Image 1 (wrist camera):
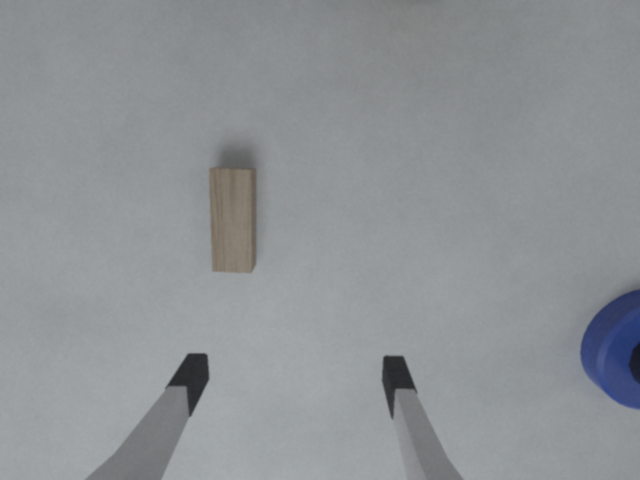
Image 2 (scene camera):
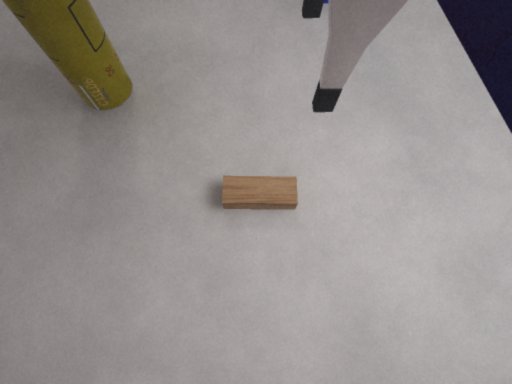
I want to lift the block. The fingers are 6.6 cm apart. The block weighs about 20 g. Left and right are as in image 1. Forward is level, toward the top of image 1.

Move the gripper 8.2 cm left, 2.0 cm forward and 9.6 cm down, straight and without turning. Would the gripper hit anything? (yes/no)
no

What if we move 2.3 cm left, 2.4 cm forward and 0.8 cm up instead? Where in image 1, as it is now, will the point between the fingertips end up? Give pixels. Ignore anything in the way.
(226, 320)

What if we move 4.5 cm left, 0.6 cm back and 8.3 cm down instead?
(232, 294)

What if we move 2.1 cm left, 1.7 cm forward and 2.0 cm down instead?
(248, 304)

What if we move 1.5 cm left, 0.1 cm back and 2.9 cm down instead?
(267, 331)

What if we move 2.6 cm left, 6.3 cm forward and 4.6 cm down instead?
(245, 188)

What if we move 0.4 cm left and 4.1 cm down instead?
(293, 318)

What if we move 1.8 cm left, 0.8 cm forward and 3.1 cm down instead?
(260, 313)

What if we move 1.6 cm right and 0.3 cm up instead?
(338, 372)
